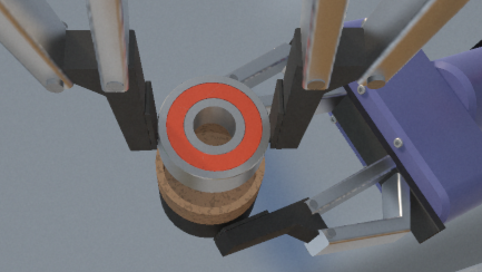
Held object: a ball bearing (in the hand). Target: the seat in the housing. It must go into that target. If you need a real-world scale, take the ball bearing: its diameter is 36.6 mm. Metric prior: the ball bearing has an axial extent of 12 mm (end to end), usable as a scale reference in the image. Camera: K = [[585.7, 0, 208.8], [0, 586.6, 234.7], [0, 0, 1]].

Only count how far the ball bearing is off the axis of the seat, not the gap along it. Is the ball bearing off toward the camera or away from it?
toward
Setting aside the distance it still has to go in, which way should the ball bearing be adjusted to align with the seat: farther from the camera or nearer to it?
Farther
